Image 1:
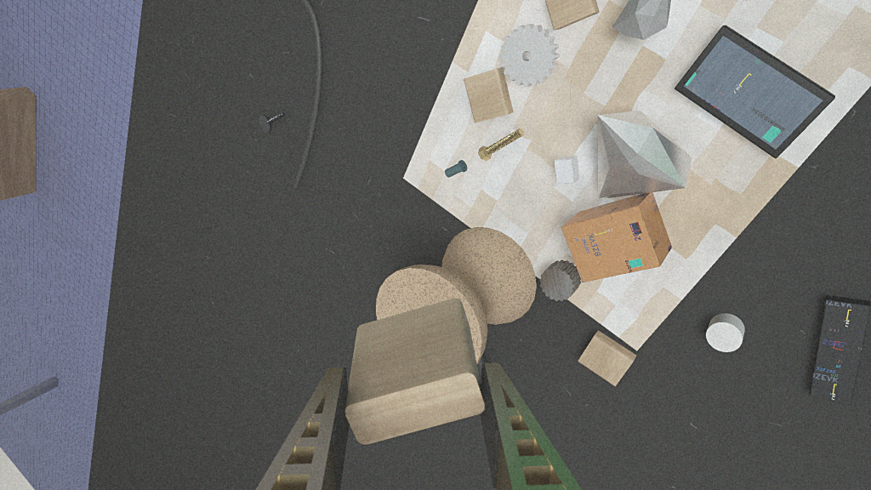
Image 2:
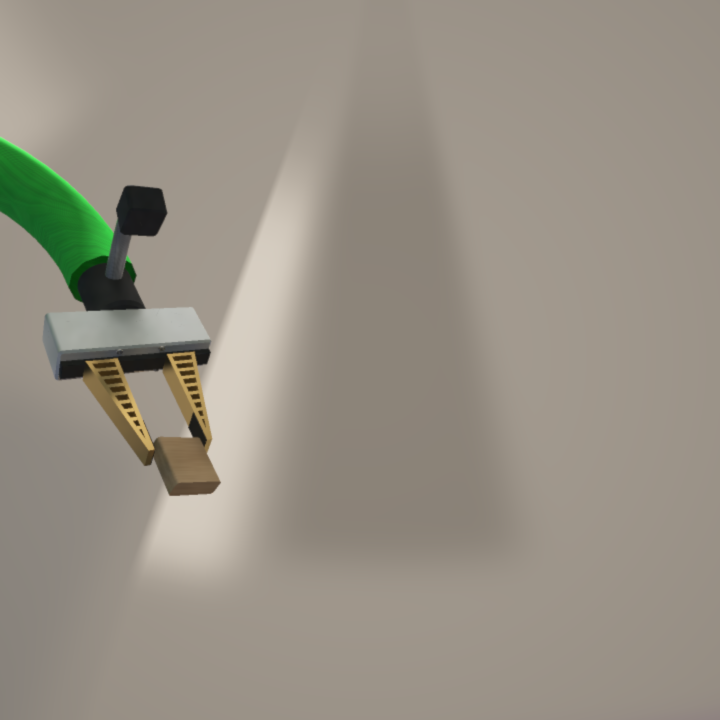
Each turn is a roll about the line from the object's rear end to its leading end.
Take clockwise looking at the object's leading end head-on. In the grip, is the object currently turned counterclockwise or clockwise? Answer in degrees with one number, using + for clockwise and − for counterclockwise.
+17

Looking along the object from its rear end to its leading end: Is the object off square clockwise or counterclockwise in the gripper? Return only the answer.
Counterclockwise

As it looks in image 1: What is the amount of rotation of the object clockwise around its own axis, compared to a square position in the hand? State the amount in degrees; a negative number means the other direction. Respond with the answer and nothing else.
-17

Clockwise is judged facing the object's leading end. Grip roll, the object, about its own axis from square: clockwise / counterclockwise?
Clockwise
